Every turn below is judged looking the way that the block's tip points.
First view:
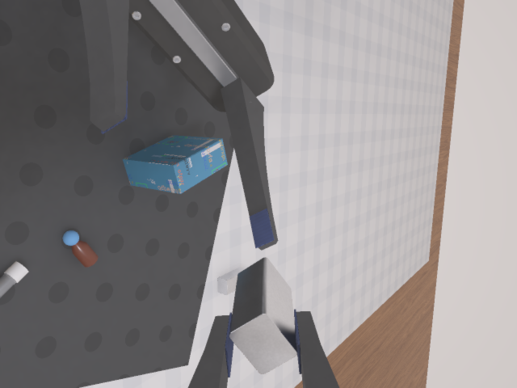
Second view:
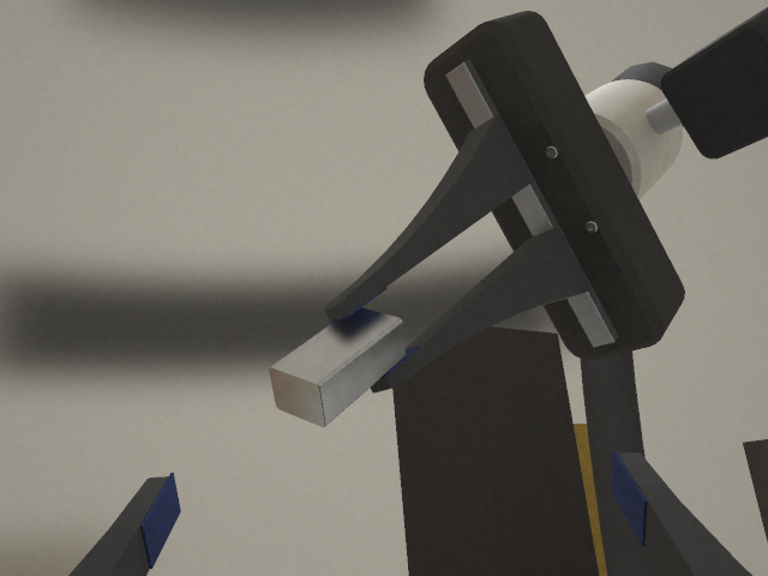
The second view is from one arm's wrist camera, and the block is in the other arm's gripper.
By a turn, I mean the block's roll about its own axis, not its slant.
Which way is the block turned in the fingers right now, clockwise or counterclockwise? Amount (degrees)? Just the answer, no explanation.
31° counterclockwise

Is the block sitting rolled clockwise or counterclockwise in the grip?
Counterclockwise

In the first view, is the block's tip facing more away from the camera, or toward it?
Away
